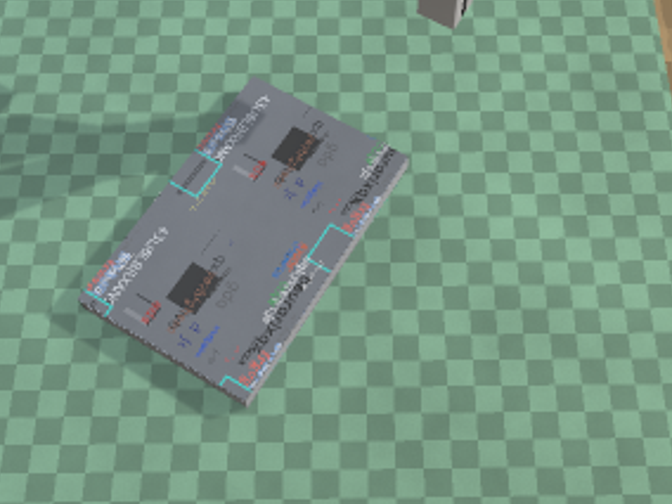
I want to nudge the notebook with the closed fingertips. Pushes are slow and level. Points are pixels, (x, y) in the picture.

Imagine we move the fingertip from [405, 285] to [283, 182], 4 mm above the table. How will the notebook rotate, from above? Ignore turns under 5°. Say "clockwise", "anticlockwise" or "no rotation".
anticlockwise
